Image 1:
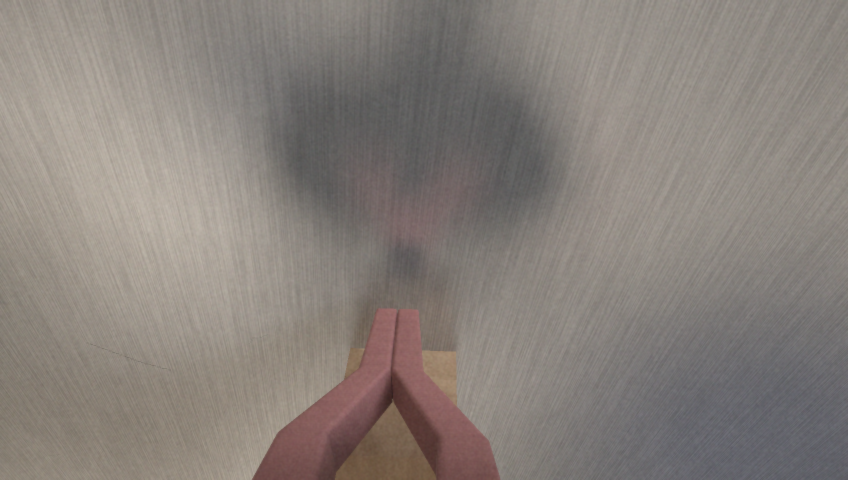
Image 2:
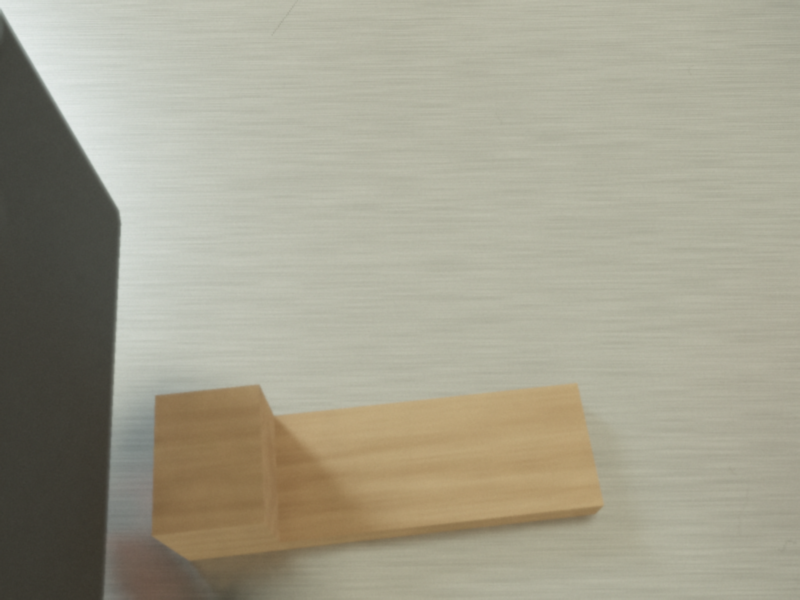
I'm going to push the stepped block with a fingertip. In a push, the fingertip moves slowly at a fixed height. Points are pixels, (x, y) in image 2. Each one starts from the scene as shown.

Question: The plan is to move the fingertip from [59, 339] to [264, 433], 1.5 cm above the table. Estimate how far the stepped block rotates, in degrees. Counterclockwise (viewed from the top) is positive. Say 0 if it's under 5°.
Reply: 14

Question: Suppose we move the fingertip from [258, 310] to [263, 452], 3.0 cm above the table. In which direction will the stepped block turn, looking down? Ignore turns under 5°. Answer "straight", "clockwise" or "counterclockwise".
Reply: counterclockwise

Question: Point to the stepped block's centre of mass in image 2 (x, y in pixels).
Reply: [331, 470]

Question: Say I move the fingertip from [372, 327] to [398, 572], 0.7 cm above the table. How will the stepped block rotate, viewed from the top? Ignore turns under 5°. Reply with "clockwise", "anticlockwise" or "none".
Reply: clockwise

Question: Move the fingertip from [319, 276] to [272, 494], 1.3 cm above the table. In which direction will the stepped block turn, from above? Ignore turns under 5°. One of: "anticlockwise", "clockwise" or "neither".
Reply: anticlockwise

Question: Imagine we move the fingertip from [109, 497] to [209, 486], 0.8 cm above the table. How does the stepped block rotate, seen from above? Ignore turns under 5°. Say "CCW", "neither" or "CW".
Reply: neither
